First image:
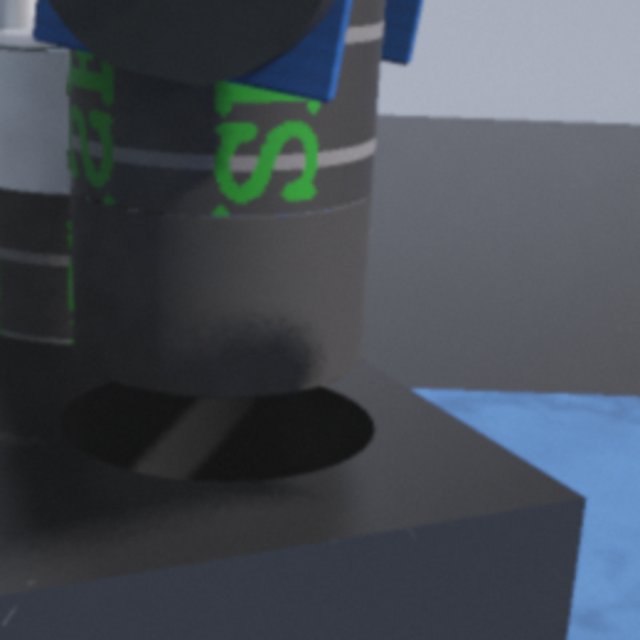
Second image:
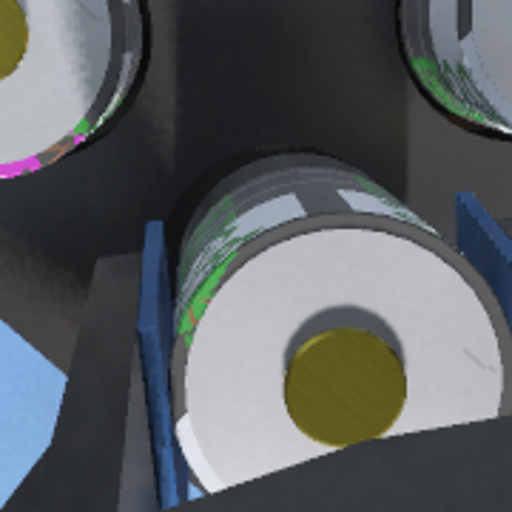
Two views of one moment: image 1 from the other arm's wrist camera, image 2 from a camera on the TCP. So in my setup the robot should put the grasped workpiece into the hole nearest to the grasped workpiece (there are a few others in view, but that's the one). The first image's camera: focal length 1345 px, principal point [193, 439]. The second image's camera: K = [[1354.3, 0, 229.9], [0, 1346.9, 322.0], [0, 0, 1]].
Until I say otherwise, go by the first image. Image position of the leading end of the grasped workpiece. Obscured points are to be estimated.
[216, 351]

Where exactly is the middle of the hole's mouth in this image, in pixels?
[217, 419]

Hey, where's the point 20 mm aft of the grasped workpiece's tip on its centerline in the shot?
[222, 127]

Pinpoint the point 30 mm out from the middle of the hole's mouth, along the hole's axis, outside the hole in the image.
[226, 81]

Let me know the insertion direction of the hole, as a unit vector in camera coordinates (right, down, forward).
[-0.02, 0.93, 0.37]

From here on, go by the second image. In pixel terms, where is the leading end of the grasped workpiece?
[296, 271]

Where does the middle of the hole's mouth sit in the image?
[281, 269]

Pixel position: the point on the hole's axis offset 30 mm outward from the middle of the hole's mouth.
[301, 323]

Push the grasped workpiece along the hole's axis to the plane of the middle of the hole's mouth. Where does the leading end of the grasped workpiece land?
[293, 262]

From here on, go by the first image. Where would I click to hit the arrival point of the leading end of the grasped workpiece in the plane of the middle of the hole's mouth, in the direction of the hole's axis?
[215, 413]

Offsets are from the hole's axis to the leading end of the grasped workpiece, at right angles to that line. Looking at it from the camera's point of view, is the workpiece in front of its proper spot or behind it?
behind

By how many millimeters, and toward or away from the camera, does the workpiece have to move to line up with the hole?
1.5 mm toward the camera.

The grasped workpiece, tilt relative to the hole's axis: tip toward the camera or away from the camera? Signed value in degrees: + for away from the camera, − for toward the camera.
0

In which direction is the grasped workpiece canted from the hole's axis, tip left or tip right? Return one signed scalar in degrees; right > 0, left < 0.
0

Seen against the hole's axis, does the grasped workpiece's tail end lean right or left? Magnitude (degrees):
0 degrees

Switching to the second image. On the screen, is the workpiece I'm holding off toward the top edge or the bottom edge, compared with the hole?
top

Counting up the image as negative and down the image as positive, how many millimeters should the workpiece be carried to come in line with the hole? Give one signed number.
+0.8 mm
